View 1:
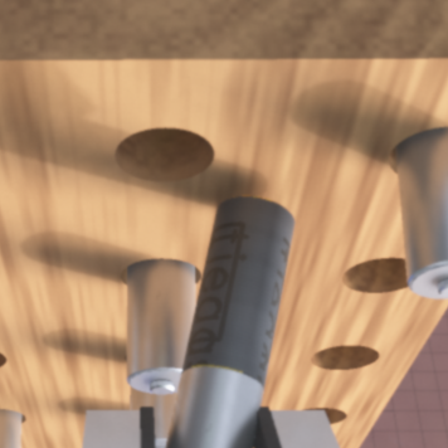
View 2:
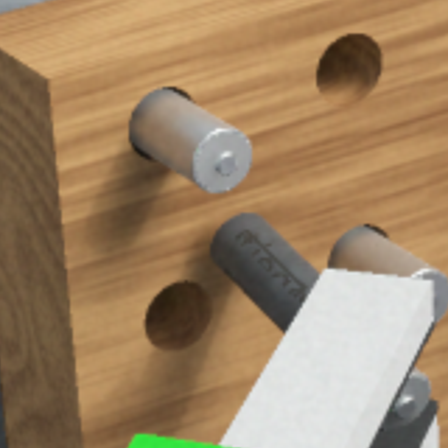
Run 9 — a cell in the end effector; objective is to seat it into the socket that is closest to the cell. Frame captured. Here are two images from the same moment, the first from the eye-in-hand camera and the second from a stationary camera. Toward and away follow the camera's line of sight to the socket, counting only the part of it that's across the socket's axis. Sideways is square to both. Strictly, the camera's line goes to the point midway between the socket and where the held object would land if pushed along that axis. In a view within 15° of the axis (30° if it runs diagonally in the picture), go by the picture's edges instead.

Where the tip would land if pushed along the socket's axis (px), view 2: [227, 232]
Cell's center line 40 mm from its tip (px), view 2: [385, 387]
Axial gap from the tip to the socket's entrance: 3 mm
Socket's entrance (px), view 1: [164, 155]
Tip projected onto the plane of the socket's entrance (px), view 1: [255, 196]
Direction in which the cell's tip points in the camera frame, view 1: [0.21, -0.92, 0.33]
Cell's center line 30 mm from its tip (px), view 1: [213, 426]
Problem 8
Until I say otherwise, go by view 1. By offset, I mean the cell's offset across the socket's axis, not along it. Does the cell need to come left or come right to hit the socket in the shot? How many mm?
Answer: Left, 11 mm
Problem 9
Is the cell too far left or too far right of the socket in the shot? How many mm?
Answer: Right, 11 mm
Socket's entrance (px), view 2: [178, 316]
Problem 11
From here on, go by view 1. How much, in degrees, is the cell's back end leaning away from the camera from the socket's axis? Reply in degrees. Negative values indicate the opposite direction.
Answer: -1
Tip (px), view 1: [255, 215]
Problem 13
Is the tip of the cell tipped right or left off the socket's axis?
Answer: Right
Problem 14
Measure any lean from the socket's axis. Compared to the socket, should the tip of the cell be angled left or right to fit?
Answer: Left.
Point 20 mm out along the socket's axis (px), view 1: [165, 302]
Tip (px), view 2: [237, 238]
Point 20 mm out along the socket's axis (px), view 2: [247, 367]
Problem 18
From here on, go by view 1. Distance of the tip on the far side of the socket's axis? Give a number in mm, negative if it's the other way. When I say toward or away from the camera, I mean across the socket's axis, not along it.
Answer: 11
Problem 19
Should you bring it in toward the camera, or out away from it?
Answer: In toward the camera
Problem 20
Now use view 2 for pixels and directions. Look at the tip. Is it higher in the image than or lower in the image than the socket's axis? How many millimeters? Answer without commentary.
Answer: Higher, 16 mm
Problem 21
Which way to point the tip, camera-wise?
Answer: Away from the camera.
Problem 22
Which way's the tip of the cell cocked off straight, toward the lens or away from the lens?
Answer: Toward
